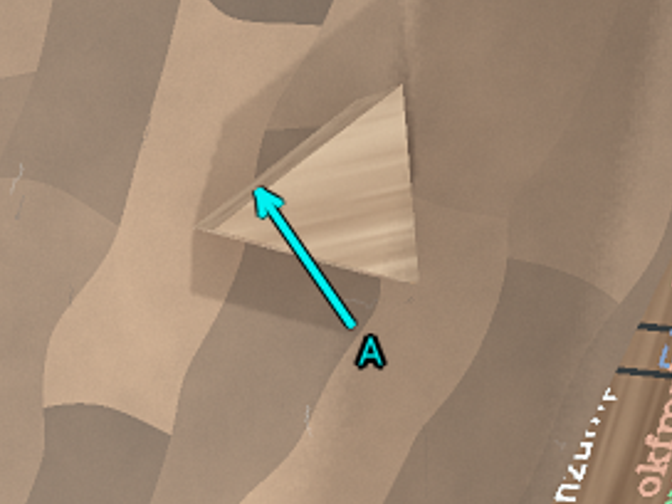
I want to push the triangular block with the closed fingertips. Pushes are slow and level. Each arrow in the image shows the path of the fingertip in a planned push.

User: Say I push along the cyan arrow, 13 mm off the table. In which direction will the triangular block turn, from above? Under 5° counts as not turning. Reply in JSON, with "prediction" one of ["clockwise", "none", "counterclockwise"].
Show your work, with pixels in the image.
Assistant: The push goes from [351, 324] to [259, 192].
In the image, it goes mostly up.
The center of mass is at [324, 202].
The push's line passes left of the center of mass.
Pushing up, left of the center of mass, turns it clockwise.
Answer: {"prediction": "clockwise"}
